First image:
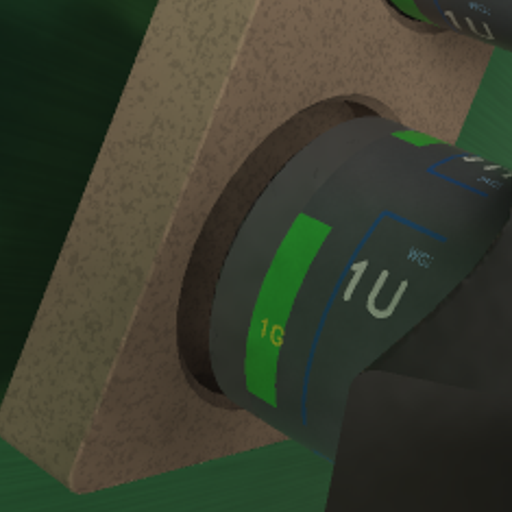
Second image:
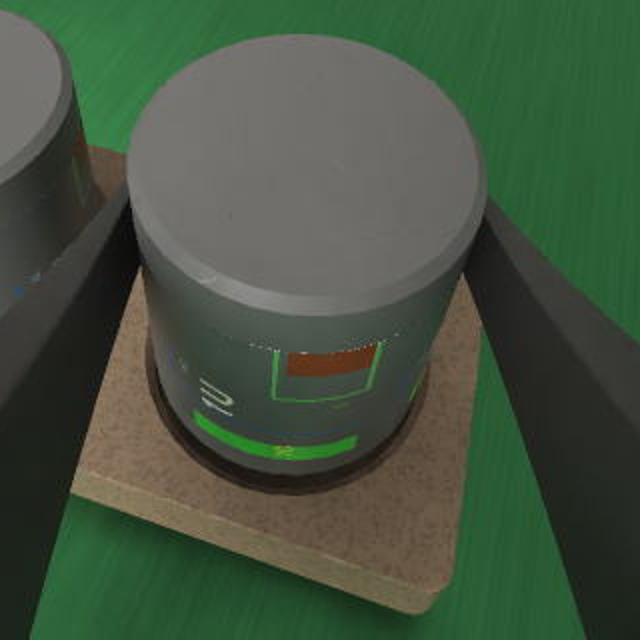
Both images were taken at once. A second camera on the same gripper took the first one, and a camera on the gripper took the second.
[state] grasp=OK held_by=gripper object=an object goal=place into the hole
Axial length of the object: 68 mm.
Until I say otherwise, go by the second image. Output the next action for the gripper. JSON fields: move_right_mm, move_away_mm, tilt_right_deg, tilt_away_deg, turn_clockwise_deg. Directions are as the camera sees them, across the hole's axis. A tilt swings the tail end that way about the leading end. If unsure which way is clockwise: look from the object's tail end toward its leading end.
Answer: {"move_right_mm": 0.0, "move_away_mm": 0.3, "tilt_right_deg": 0, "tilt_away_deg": 0, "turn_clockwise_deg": 0}
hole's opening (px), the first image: (312, 255)
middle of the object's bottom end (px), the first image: (323, 261)
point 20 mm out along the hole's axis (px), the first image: (393, 296)
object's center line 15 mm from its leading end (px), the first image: (384, 292)
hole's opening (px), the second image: (288, 341)
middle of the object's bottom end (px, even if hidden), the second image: (289, 336)
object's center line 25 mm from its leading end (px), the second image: (294, 279)
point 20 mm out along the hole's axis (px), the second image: (293, 297)
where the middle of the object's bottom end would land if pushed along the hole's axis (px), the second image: (288, 342)
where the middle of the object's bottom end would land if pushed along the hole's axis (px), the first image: (311, 255)
